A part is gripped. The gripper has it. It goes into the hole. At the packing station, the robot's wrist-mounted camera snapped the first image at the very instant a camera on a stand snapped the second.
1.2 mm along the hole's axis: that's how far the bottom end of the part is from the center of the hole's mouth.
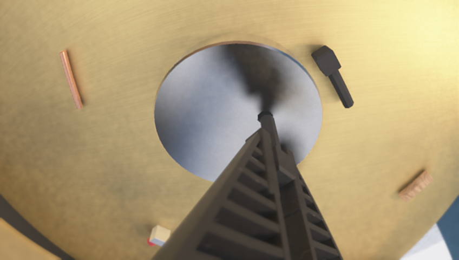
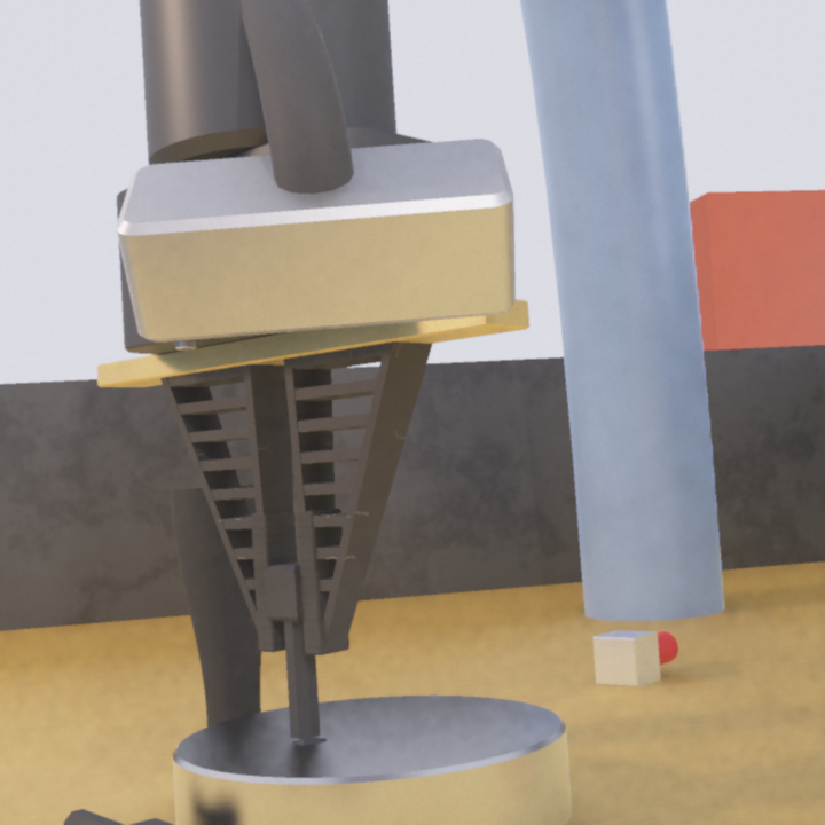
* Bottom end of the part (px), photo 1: (267, 120)
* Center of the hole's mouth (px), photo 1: (265, 117)
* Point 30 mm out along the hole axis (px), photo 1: (272, 159)
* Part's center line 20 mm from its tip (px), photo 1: (272, 146)
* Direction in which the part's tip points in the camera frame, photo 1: [0.02, -0.60, 0.80]
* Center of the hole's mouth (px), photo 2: (309, 741)
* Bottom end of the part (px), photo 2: (305, 735)
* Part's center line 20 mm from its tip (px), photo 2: (300, 647)
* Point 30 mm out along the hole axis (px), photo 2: (301, 608)
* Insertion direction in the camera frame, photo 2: [0.06, 1.00, -0.05]
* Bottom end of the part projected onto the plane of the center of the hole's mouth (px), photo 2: (306, 740)
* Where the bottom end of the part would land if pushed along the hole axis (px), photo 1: (266, 119)
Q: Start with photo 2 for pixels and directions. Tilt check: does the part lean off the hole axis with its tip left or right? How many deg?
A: 0 degrees
